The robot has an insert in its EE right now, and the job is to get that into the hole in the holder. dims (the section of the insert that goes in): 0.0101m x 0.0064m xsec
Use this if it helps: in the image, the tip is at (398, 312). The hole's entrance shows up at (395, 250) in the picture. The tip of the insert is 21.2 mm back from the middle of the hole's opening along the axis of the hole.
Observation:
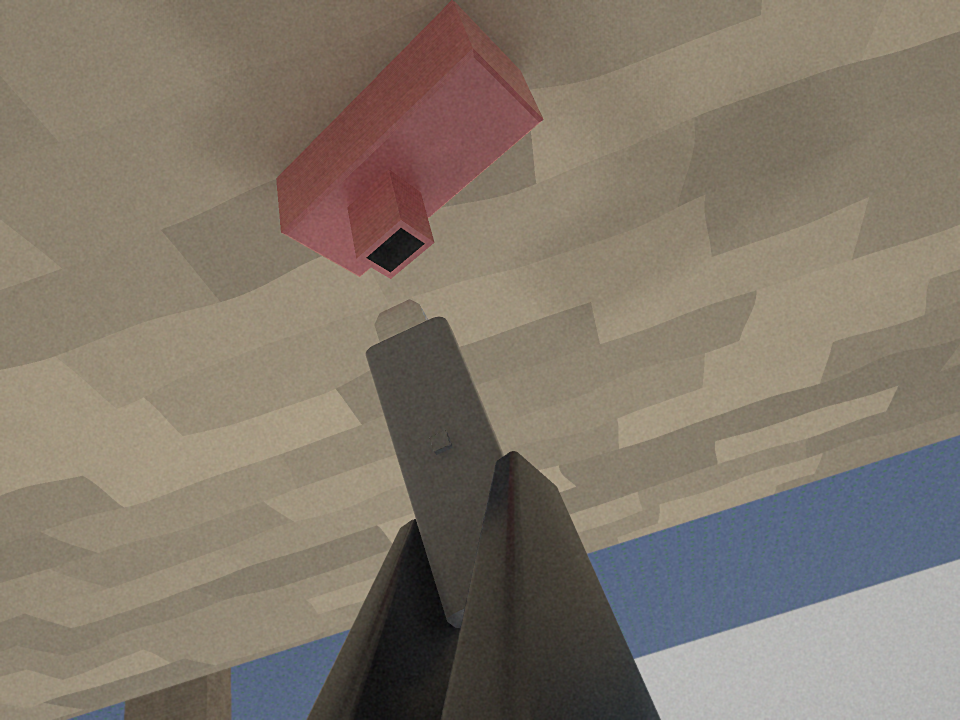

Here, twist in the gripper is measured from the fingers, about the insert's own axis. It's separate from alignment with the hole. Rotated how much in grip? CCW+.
-23°
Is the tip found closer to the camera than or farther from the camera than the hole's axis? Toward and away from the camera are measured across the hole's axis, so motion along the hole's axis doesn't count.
closer
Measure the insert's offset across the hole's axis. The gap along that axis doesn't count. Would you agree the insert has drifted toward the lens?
Yes
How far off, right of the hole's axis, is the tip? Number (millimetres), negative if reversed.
-2.2
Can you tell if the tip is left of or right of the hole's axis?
left
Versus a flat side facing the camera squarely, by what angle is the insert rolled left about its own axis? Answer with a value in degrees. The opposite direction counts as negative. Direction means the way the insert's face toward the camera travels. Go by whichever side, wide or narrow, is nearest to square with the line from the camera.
8
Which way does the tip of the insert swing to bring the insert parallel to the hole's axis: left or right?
right
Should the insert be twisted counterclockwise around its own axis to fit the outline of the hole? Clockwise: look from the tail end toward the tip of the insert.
yes
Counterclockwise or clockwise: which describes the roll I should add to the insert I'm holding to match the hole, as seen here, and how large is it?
Counterclockwise, 24°.
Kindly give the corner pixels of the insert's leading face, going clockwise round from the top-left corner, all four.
(379, 313), (409, 299), (416, 311), (387, 324)
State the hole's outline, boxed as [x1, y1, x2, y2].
[365, 227, 425, 272]
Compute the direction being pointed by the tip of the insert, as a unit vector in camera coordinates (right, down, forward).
[-0.32, -0.74, 0.59]
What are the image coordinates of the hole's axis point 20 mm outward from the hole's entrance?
(410, 315)
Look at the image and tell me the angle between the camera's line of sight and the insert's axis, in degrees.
48°
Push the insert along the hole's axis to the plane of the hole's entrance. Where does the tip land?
(383, 242)
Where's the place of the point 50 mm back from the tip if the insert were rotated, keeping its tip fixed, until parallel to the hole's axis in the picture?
(445, 532)
